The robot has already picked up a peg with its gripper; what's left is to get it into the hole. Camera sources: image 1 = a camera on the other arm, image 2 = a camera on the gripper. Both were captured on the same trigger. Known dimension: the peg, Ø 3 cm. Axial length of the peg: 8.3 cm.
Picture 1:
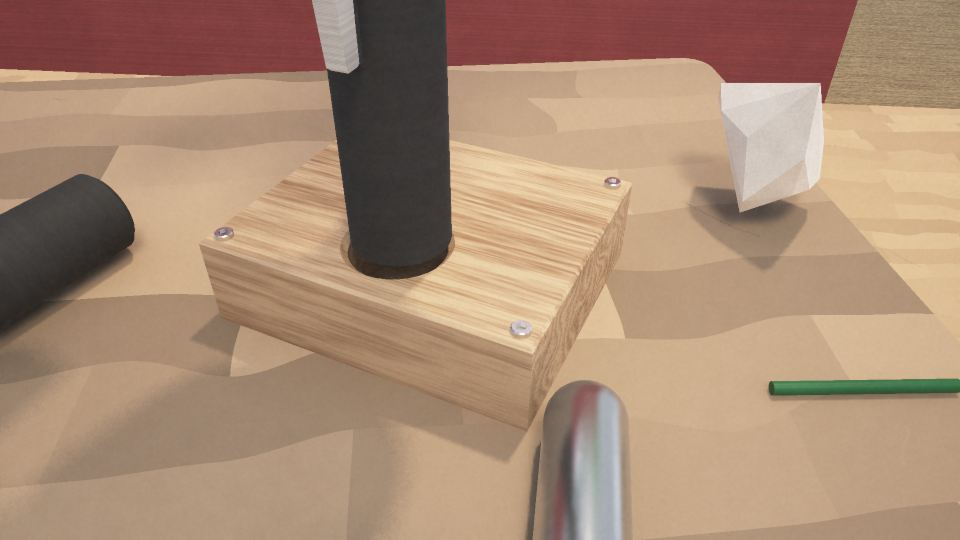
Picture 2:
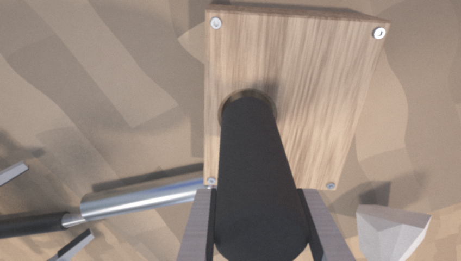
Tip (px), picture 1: (401, 240)
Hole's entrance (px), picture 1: (397, 243)
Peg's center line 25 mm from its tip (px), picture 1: (395, 167)
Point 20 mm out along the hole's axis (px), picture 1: (392, 186)
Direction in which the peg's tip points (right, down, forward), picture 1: [-0.01, 0.78, 0.62]
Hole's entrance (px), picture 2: (247, 116)
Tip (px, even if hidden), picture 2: (247, 119)
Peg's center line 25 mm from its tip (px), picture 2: (250, 142)
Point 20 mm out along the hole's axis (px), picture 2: (249, 133)
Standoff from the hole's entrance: 1 mm
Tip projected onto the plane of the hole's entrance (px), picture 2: (247, 118)
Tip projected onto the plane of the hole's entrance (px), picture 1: (402, 244)
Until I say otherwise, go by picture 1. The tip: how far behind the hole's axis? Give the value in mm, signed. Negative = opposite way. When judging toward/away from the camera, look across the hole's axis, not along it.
-1
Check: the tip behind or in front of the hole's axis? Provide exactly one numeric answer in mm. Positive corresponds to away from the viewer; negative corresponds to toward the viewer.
-1
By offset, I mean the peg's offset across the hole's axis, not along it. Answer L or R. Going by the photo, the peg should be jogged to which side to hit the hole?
L
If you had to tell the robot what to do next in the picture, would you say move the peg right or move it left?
I'd say move it left.
